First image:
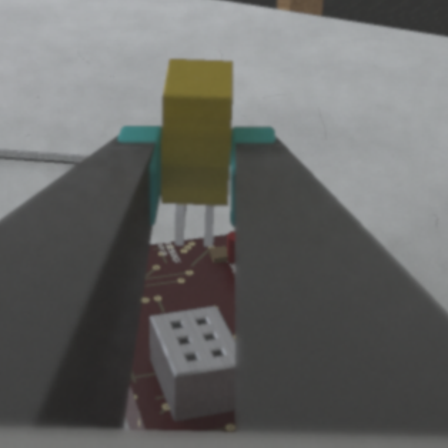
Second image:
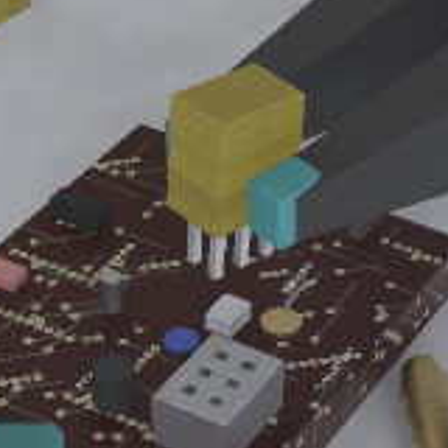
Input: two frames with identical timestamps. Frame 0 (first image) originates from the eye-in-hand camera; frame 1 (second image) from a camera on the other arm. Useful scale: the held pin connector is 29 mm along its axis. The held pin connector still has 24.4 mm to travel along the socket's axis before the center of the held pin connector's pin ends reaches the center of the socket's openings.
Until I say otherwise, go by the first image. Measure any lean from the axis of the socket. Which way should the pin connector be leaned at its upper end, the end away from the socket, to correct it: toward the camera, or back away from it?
Back away from it
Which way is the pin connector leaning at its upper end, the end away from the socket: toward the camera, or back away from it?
Toward the camera
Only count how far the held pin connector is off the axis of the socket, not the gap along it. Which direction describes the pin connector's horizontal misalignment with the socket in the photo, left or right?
Left
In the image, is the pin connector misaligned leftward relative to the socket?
Yes
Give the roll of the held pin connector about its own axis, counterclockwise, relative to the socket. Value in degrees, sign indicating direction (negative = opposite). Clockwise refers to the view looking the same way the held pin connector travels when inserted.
-19
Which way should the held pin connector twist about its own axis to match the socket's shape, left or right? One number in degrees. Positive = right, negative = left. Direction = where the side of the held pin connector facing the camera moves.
19
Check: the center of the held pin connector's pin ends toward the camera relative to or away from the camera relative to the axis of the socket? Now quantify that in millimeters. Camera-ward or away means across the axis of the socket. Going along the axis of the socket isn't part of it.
toward, 1.2 mm
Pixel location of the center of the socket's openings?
x=197, y=337
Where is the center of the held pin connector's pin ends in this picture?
x=195, y=227
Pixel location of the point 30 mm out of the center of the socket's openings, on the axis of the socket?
x=200, y=196
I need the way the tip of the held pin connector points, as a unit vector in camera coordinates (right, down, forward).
[-0.02, 0.91, 0.41]
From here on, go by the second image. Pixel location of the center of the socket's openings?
x=219, y=376
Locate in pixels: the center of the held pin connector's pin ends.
x=229, y=256
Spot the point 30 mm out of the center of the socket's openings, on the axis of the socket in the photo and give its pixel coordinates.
x=221, y=228
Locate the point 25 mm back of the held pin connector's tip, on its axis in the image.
x=237, y=117
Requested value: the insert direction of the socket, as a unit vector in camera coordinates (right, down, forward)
[-0.08, 0.75, 0.65]
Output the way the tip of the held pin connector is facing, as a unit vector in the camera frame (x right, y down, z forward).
[-0.10, 0.78, 0.62]
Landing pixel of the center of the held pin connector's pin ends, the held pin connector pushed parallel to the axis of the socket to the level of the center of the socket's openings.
x=227, y=375
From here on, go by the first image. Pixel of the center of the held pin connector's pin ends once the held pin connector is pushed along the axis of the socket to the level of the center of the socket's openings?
x=192, y=341
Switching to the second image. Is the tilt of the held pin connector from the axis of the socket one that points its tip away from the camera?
no
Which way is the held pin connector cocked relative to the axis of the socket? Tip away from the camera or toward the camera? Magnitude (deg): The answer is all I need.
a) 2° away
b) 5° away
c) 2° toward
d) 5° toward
c
